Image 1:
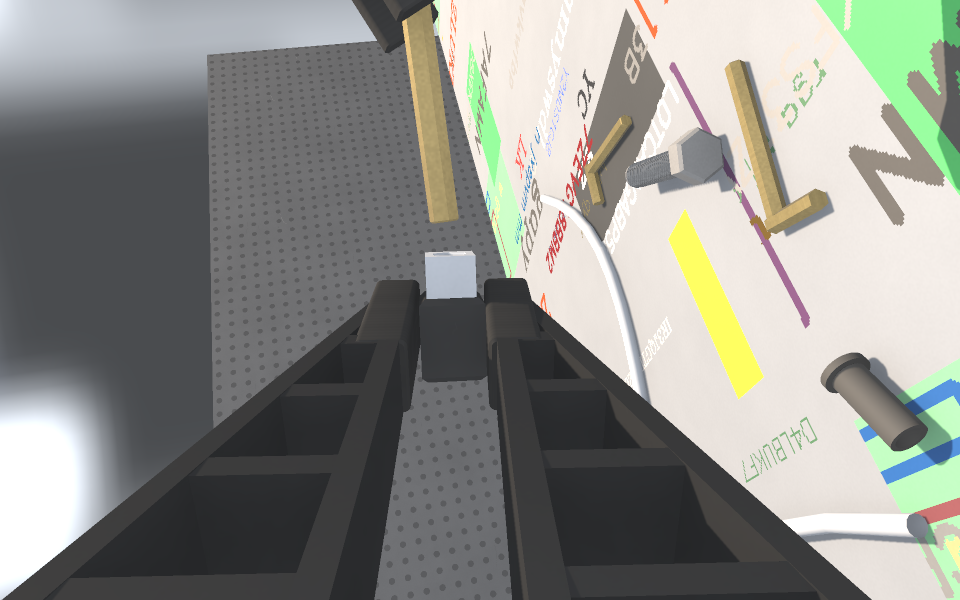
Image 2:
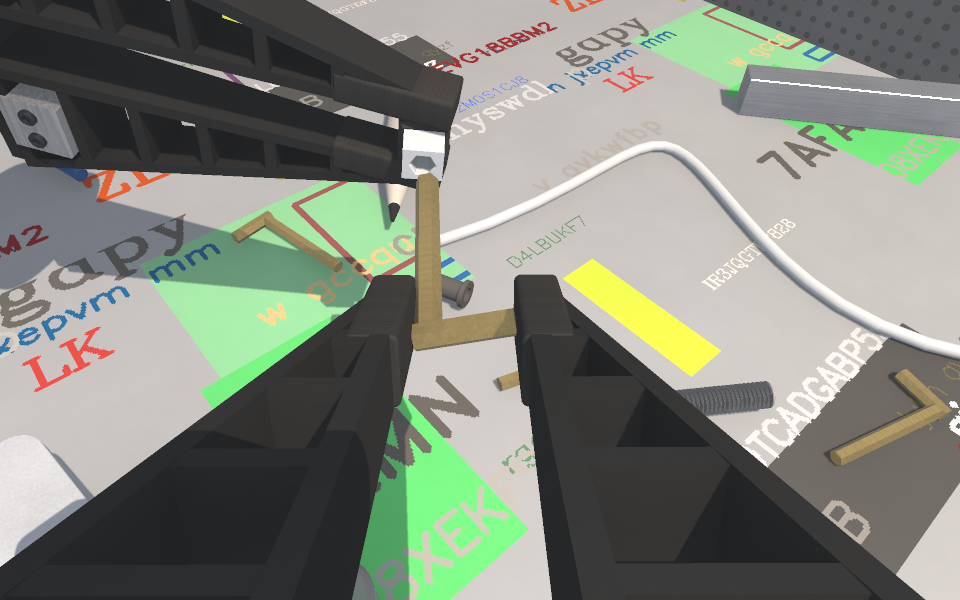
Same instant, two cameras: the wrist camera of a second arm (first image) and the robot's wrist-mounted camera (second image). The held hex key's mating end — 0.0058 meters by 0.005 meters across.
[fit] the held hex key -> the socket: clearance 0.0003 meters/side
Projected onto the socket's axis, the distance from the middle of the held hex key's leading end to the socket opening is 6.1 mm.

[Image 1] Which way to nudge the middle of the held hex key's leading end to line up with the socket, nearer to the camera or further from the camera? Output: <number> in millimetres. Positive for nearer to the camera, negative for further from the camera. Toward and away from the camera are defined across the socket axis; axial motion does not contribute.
1
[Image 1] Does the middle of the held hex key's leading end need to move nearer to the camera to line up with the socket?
Yes
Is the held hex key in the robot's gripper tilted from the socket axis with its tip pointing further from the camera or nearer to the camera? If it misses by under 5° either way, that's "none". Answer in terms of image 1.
none
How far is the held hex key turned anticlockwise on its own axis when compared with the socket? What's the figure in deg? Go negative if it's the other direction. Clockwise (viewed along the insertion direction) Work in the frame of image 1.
16.8
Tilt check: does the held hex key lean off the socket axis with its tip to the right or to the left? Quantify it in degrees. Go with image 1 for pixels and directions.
5.7° right
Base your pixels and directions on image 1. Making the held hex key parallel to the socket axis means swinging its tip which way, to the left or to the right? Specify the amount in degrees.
5.7° left
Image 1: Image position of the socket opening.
[449, 253]
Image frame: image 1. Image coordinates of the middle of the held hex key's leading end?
[444, 221]
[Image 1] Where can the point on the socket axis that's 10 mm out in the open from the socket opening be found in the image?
[447, 201]
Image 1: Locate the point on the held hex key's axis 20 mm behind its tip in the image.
[430, 116]
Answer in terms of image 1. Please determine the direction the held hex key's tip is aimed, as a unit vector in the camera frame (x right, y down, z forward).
[0.13, 0.98, 0.15]
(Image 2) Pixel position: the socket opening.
[422, 165]
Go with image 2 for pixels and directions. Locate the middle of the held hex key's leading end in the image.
[427, 180]
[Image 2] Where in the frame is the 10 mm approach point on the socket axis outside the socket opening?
[421, 193]
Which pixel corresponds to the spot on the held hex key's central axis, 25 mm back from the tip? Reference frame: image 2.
[427, 250]
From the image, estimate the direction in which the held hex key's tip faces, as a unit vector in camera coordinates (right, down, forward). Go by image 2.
[-0.06, -0.74, 0.67]
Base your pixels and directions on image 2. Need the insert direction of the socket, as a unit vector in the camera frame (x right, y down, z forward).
[-0.03, -0.80, 0.60]
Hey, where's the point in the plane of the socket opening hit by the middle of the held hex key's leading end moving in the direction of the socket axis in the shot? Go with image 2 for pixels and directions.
[427, 164]
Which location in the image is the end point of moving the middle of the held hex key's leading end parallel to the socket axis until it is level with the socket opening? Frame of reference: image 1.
[445, 253]
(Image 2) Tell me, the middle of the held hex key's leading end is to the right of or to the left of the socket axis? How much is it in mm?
1 mm right
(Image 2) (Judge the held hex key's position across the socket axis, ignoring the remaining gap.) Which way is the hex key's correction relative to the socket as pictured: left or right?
Left
